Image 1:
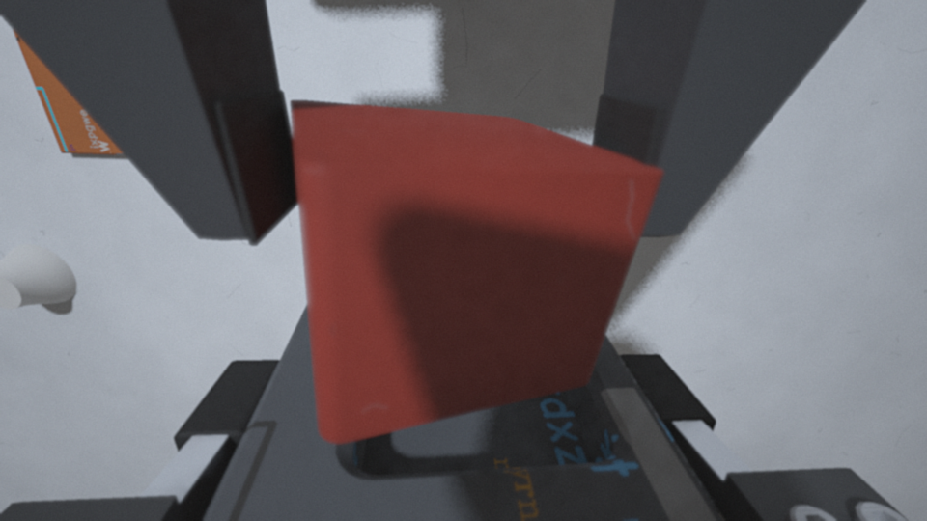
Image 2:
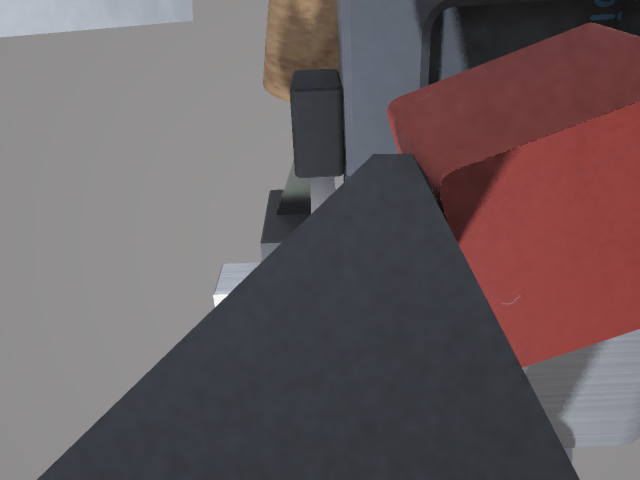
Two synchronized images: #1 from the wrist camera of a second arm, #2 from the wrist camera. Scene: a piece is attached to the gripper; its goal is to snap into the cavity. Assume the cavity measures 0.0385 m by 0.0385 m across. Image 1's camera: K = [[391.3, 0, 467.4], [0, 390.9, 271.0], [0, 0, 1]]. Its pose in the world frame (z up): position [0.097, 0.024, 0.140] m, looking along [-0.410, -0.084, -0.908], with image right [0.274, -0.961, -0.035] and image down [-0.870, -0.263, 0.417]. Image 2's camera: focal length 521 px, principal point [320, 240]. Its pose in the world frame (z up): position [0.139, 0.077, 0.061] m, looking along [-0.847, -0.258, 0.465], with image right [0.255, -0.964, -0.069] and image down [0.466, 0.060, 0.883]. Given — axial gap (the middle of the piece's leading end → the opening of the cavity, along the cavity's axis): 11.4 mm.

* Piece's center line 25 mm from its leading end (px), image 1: [449, 160]
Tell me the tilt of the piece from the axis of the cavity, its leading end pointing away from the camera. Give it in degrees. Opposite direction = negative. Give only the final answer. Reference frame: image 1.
-1
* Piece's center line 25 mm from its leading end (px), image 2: [583, 230]
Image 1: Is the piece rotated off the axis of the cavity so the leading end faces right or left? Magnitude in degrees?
Left, 4°
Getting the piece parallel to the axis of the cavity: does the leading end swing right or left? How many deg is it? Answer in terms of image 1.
Right, 4°
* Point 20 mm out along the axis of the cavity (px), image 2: [577, 154]
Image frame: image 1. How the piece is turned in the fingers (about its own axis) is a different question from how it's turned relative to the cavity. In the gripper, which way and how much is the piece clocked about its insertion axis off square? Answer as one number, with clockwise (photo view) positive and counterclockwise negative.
-19°
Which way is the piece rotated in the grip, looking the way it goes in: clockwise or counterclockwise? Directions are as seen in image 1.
counterclockwise
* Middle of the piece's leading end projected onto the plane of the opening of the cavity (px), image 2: [487, 135]
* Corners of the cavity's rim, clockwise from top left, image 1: [377, 304], [550, 301], [626, 452], [346, 467]
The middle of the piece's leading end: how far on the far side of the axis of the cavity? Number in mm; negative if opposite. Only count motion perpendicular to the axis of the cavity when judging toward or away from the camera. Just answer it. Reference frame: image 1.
-4
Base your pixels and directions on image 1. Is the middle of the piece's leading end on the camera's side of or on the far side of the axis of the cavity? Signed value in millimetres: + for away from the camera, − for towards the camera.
-4
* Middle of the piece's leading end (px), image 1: [433, 324]
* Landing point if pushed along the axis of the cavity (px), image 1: [433, 379]
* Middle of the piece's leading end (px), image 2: [507, 158]
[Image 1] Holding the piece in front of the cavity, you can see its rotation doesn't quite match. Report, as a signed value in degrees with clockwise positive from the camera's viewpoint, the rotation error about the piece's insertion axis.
-17 degrees
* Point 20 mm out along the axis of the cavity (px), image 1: [482, 263]
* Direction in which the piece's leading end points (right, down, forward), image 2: [-0.10, -0.52, 0.85]
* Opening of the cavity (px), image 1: [475, 362]
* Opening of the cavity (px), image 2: [530, 113]
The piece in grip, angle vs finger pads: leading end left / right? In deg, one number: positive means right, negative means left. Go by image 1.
-6
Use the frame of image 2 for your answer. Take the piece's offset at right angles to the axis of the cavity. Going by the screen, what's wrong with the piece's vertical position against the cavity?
It's low
